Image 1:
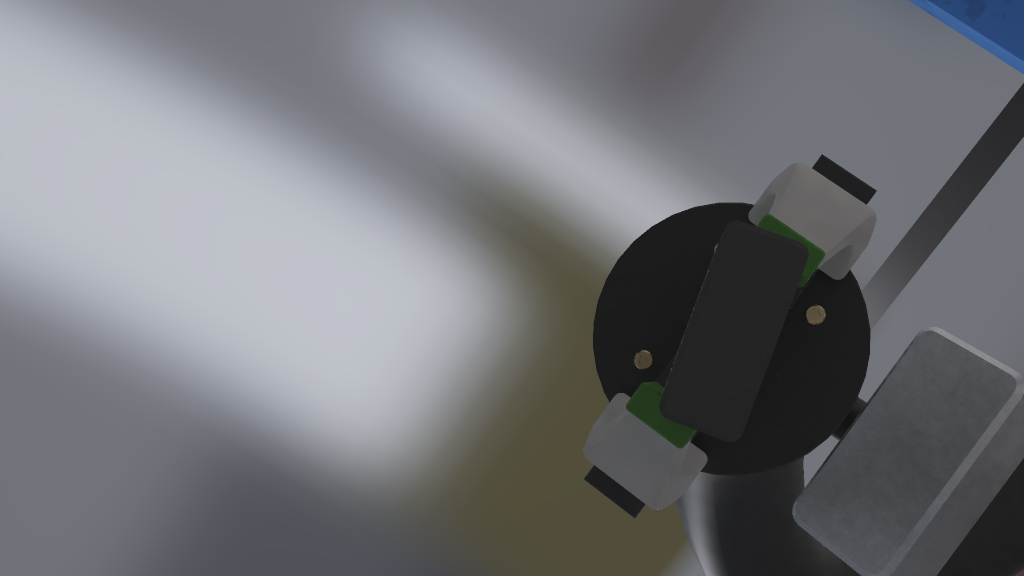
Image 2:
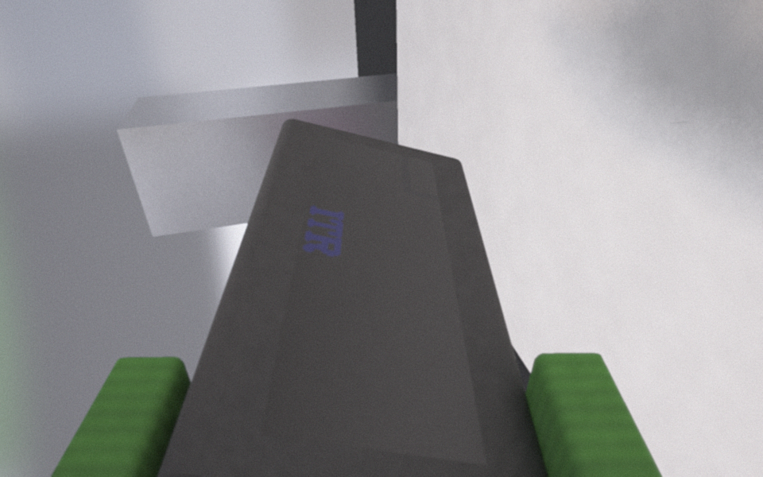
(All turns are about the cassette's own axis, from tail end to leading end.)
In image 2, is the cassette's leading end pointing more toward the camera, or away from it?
Away

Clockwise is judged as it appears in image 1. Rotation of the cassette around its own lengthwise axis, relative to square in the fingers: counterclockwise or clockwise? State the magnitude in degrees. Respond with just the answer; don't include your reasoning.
Counterclockwise, 16°

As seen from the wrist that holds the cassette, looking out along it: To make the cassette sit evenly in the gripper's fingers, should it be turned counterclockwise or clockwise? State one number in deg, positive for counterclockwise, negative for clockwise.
16
